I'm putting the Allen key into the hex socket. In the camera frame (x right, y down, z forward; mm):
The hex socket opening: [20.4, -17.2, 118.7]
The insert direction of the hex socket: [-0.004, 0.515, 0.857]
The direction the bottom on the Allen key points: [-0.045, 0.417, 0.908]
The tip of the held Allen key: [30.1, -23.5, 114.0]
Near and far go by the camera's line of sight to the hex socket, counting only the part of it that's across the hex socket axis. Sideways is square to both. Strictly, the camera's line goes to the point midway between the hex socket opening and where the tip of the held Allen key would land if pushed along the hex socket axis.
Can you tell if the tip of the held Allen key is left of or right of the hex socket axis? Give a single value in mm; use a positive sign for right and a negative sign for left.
8

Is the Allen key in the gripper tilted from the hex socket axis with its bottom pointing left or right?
Left

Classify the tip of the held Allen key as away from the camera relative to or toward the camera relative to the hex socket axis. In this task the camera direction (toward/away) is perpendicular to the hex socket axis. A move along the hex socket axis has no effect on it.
Away

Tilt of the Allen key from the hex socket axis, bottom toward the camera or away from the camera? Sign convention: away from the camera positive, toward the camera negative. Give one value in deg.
5
